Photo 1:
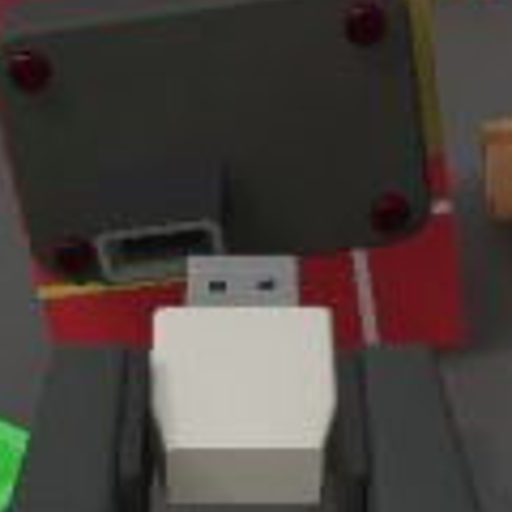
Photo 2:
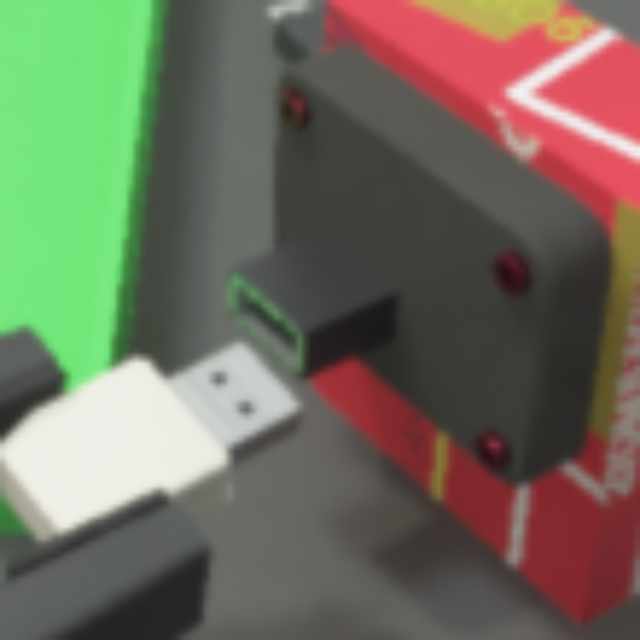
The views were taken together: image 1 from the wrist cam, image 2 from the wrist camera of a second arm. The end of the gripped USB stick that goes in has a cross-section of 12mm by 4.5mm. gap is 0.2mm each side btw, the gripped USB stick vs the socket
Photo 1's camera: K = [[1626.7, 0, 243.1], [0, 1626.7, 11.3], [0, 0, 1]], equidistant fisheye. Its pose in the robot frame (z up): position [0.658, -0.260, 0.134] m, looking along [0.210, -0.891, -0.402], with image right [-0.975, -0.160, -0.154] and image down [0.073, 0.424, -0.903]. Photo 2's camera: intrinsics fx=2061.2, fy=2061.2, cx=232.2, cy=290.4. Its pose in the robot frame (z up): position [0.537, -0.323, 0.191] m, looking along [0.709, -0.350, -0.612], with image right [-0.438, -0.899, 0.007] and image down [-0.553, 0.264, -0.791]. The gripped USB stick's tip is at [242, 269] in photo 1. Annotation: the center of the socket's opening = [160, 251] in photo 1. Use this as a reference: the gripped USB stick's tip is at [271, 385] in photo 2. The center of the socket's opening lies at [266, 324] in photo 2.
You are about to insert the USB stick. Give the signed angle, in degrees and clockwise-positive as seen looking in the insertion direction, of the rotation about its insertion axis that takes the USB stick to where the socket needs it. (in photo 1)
-9°
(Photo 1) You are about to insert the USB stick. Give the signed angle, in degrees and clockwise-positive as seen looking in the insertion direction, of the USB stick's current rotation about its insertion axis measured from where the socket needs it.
+9°
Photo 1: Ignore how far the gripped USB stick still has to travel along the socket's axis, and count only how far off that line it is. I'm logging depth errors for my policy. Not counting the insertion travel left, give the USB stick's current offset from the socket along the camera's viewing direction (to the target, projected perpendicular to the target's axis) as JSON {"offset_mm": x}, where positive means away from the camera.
{"offset_mm": -1.9}
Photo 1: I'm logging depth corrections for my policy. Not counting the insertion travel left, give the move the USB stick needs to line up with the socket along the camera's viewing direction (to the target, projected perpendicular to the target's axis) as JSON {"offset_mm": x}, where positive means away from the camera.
{"offset_mm": 1.9}
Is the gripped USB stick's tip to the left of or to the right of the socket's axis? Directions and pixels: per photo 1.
Right
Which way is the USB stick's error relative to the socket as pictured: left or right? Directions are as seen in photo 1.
Right
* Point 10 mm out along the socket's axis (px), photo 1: [156, 300]
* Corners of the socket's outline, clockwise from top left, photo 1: [103, 240], [210, 226], [217, 262], [112, 275]
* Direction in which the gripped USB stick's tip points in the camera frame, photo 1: [-0.01, -0.48, 0.87]
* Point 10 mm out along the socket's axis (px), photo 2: [197, 355]
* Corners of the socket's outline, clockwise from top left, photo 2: [236, 282], [297, 335], [296, 367], [235, 314]
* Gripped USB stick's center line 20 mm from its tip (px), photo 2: [126, 462]
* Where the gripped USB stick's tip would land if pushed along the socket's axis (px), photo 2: [313, 366]
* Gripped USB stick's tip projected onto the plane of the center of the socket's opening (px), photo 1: [242, 240]
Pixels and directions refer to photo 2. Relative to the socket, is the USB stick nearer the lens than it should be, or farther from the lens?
Nearer
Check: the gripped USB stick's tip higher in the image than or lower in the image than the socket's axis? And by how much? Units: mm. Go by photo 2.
6.8 mm lower
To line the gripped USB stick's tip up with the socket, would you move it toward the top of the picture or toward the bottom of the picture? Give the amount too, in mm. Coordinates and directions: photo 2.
6.8 mm up
